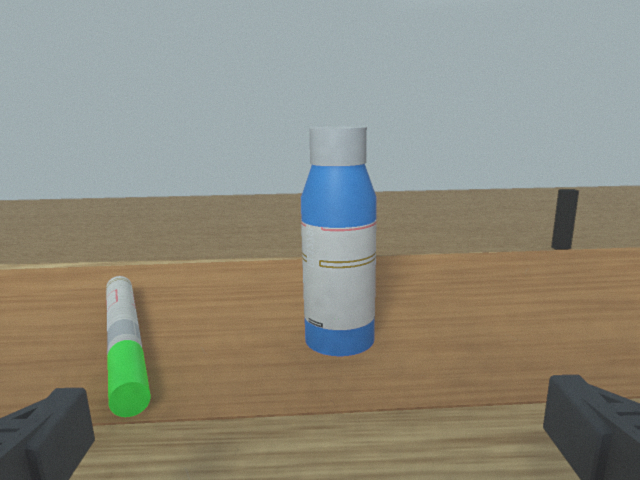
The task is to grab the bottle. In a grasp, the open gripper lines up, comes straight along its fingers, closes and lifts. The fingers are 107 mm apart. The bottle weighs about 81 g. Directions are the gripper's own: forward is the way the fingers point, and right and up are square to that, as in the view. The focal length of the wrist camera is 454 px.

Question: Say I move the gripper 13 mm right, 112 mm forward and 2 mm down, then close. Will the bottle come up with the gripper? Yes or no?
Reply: No

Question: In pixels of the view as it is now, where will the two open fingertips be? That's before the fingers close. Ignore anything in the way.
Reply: (230, 265) and (455, 259)

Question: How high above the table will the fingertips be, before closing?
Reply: 52 mm

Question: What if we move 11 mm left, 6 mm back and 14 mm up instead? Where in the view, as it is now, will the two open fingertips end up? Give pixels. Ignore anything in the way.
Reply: (15, 379) and (515, 366)

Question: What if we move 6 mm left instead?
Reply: (65, 414) and (519, 402)
